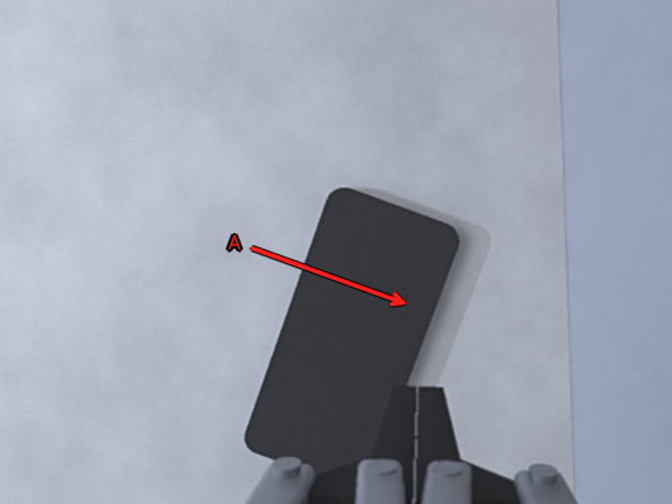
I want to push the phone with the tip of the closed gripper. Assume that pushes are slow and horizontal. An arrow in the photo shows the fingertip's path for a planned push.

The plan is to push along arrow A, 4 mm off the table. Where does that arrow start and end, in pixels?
From [252, 248] to [402, 302]

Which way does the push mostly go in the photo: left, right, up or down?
right

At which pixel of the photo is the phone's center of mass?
[350, 339]

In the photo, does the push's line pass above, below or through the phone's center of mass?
Above it

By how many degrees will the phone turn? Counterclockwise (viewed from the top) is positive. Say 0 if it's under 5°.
-37
